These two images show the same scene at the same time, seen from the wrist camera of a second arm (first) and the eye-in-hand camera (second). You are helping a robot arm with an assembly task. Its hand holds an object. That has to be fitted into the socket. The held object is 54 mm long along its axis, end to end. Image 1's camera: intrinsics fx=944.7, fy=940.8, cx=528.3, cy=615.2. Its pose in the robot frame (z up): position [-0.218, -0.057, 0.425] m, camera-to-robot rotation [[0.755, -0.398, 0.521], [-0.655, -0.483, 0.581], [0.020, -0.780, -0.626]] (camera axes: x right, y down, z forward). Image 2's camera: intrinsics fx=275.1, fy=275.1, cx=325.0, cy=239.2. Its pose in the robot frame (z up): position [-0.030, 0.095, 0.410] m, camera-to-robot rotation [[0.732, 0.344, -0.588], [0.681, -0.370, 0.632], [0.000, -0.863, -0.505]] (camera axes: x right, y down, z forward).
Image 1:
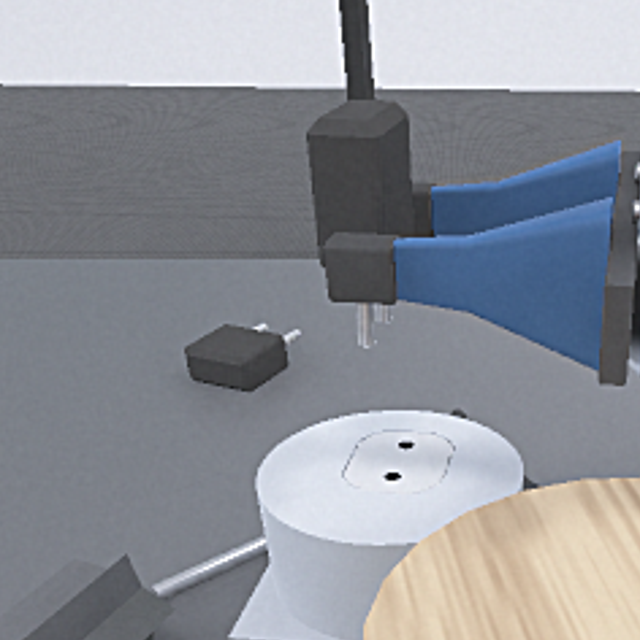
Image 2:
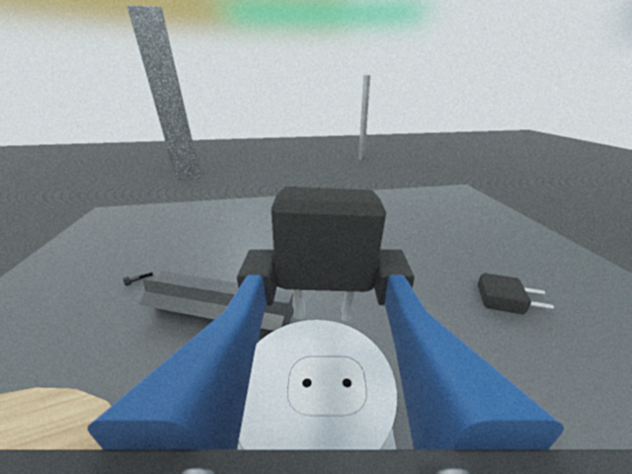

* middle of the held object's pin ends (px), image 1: [375, 333]
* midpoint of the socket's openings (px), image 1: [399, 460]
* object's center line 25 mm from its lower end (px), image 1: [368, 236]
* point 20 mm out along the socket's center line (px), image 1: [394, 398]
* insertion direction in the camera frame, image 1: [-0.02, 0.78, 0.63]
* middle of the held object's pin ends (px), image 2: [322, 317]
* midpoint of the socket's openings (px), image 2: [327, 382]
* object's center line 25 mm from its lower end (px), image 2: [325, 268]
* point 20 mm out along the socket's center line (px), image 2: [327, 355]
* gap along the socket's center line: 40 mm
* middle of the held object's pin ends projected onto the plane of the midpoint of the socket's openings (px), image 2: [323, 375]
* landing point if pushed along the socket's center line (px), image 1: [386, 462]
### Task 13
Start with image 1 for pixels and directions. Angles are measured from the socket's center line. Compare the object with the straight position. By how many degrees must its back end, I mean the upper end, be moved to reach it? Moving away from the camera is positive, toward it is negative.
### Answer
-2°
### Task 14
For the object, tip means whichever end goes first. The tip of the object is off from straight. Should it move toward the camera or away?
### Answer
away
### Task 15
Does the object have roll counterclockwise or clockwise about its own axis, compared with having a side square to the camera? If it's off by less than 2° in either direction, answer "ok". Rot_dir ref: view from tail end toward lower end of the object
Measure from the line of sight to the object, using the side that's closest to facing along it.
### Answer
clockwise
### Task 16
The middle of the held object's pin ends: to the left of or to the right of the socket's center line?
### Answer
left
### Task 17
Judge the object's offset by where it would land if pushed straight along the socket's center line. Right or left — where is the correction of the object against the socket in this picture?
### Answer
Right
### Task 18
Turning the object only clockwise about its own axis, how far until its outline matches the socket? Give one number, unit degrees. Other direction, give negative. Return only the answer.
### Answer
0
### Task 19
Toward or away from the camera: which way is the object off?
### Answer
Toward the camera
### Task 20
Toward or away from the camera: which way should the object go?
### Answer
Away from the camera
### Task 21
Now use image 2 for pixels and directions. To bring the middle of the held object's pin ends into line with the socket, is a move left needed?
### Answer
no
